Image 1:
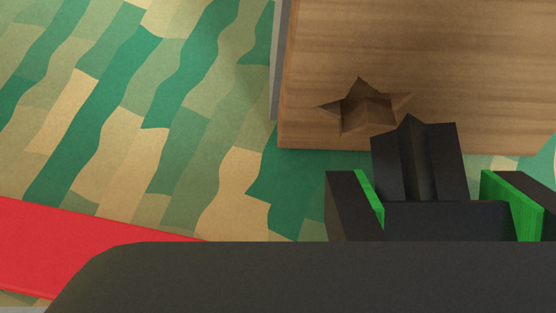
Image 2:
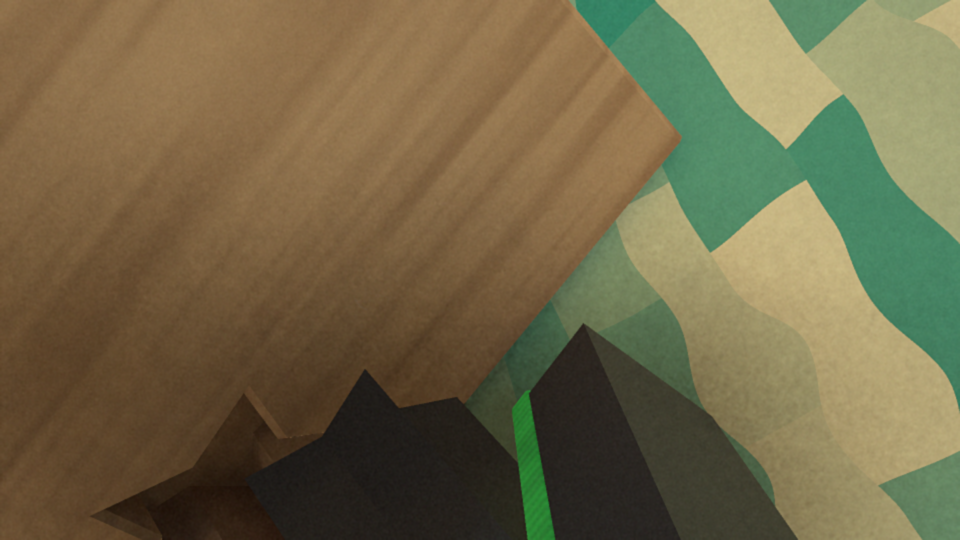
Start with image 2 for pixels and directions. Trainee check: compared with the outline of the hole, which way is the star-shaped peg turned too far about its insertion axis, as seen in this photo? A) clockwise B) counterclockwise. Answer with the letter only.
B

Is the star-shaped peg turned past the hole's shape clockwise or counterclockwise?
counterclockwise

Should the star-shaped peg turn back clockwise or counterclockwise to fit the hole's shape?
clockwise

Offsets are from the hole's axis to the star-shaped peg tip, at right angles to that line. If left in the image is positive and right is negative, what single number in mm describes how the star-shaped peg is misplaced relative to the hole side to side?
-9.6 mm

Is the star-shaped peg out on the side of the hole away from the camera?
No
